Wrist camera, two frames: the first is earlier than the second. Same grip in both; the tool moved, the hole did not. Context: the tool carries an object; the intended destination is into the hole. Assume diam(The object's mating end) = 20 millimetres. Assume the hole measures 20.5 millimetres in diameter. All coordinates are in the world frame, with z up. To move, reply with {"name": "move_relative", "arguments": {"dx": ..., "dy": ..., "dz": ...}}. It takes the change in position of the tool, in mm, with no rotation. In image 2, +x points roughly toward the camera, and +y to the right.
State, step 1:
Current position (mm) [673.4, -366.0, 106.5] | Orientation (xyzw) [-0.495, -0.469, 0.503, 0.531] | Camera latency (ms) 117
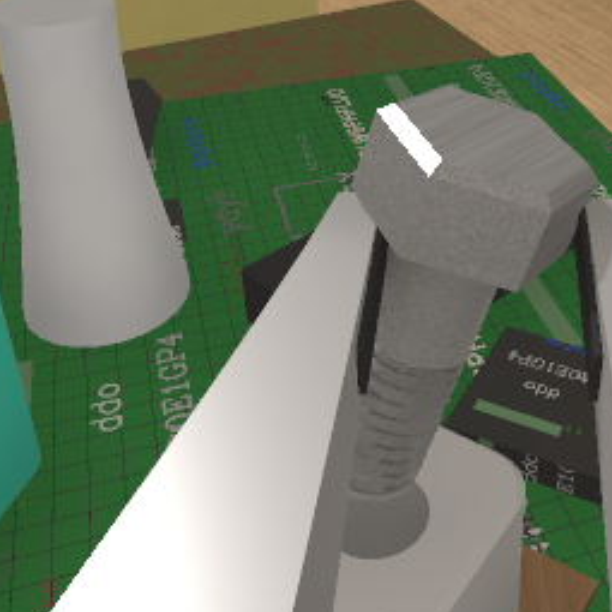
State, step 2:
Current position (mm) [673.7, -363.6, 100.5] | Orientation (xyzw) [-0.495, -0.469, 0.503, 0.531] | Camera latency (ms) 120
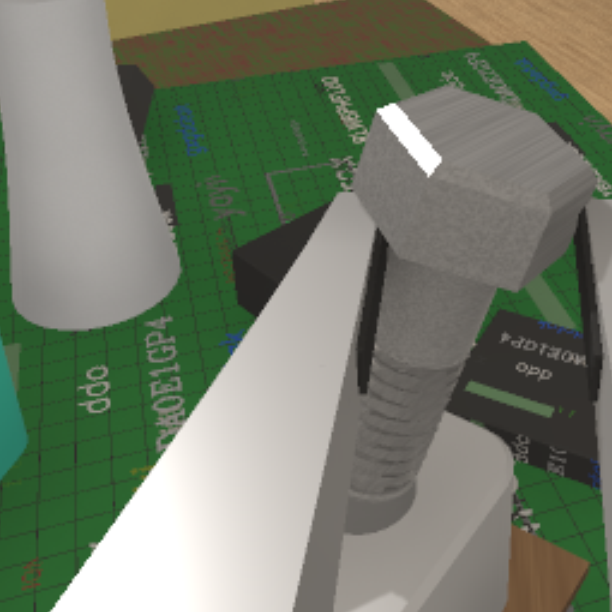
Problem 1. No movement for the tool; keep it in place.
{"name": "move_relative", "arguments": {"dx": 0.0, "dy": 0.0, "dz": 0.0}}
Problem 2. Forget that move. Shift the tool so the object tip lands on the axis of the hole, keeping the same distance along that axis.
{"name": "move_relative", "arguments": {"dx": -1.7, "dy": -0.8, "dz": 0.0}}
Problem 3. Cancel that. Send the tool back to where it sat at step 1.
{"name": "move_relative", "arguments": {"dx": -0.3, "dy": -2.4, "dz": 6.0}}
